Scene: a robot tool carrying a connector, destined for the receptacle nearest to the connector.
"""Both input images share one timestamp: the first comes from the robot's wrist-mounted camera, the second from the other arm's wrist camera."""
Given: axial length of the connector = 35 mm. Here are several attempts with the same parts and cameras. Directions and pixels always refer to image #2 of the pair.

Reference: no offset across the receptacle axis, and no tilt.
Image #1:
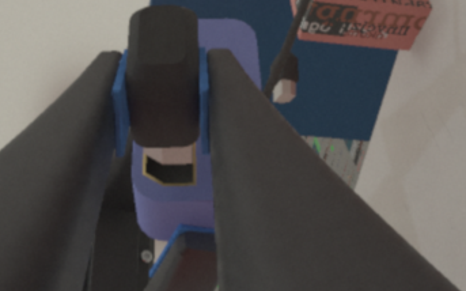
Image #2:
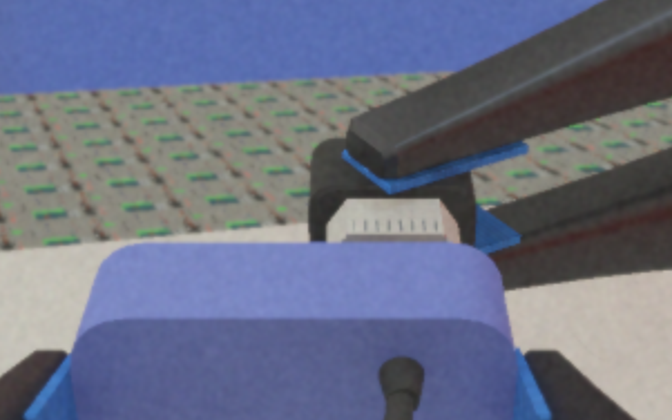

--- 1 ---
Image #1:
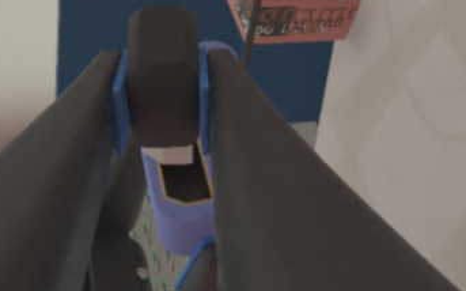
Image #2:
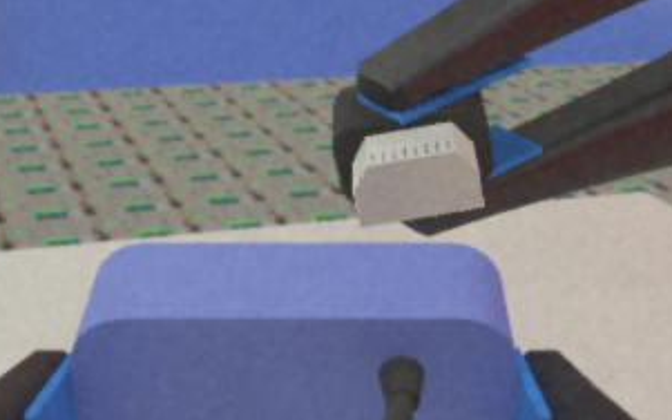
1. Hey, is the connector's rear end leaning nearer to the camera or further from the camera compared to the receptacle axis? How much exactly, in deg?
0°
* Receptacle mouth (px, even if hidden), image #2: [396, 295]
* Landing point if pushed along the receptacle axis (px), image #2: [425, 274]
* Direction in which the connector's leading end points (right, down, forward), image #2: [0.00, 0.53, -0.85]

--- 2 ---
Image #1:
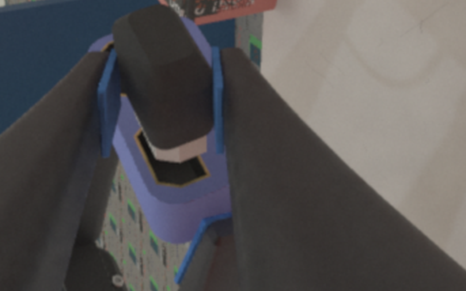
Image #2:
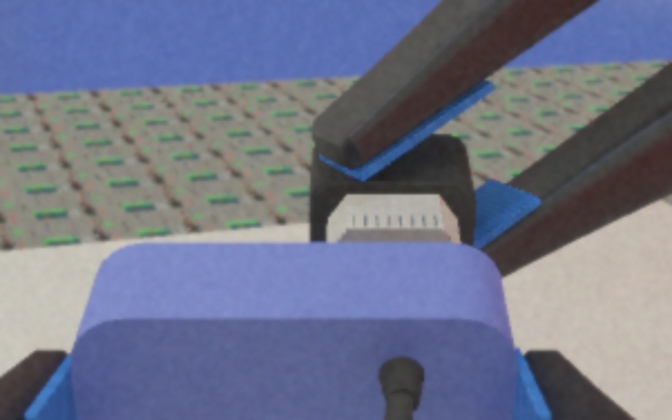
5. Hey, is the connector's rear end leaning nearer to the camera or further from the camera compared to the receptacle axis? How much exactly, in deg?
0°
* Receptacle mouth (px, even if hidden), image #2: [396, 295]
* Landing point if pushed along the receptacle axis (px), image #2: [396, 295]
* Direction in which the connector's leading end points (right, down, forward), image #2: [0.00, 0.53, -0.85]
